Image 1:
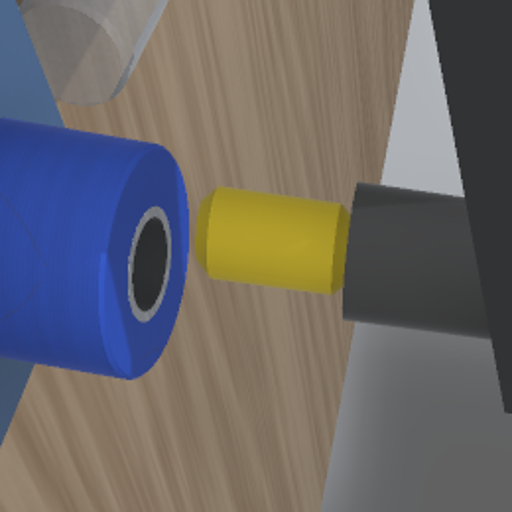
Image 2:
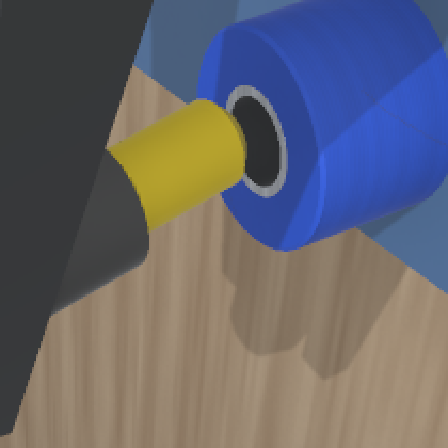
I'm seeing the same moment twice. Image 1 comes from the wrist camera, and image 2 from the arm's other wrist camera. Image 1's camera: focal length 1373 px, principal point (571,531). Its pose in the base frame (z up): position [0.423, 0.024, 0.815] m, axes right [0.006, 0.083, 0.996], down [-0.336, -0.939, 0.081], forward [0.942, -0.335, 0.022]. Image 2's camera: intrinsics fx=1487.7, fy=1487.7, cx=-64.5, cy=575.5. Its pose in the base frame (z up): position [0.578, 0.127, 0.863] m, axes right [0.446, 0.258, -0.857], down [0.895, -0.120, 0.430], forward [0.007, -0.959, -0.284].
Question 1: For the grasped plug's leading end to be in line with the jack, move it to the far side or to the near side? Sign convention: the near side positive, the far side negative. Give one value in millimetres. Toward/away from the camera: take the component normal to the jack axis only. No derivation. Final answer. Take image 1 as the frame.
-1.3

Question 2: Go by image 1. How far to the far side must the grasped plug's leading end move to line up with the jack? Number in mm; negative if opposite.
+1.3

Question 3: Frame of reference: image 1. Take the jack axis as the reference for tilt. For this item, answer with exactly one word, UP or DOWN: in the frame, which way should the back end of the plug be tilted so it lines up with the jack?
DOWN

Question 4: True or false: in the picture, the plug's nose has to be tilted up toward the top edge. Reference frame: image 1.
True

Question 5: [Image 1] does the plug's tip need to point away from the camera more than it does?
yes

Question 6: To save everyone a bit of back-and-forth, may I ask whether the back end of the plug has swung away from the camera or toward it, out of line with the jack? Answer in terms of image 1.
Away
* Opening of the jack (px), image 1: (150,264)
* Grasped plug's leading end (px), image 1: (201,230)
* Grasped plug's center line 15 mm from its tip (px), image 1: (361,253)
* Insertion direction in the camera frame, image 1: [-0.98, -0.18, 0.02]
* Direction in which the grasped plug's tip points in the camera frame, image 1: [-0.99, -0.12, -0.12]
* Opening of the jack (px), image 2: (255,141)
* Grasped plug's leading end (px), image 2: (226,136)
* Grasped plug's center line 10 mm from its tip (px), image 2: (140,183)
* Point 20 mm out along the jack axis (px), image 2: (74,206)
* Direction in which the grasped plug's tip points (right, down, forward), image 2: [0.84, -0.50, 0.22]
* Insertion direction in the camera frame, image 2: [0.91, -0.37, 0.21]
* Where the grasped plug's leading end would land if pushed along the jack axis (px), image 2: (270,120)
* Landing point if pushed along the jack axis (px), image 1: (150,221)

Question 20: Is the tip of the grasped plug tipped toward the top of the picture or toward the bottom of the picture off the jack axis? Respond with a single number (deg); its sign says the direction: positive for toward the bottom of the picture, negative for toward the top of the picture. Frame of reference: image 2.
-8.5

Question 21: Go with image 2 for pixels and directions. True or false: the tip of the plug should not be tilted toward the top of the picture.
True

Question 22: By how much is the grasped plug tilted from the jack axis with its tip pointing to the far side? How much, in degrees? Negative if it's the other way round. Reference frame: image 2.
+2.3
